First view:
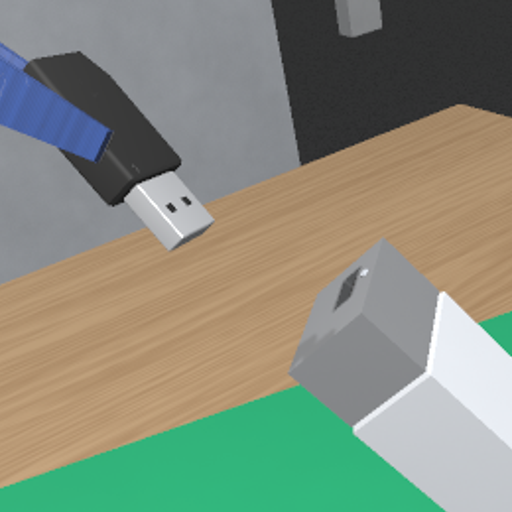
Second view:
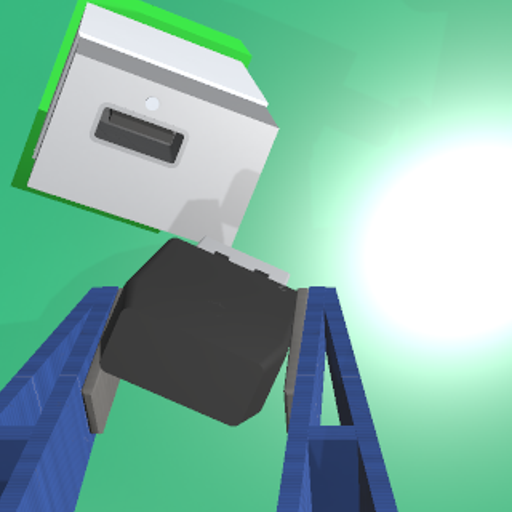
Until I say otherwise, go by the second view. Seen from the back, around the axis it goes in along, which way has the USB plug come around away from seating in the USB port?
Clockwise

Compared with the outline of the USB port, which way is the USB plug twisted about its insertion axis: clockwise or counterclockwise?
It's twisted clockwise.

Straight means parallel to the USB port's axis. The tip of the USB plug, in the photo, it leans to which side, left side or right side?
right

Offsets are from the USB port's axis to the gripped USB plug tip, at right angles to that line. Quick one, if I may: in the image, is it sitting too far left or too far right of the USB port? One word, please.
right

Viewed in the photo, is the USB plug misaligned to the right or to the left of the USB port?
Right

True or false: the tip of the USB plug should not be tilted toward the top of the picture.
False

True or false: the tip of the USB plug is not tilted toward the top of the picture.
True

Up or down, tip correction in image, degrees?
Up 6°

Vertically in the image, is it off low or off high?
Low

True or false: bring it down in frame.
False

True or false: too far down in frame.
True

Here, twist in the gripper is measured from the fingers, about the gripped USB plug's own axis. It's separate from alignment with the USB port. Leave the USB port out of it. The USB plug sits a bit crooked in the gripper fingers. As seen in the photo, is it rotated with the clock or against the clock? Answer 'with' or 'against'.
with

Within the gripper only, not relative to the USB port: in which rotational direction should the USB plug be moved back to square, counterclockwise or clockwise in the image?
Counterclockwise

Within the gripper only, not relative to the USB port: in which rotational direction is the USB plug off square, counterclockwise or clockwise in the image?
Clockwise
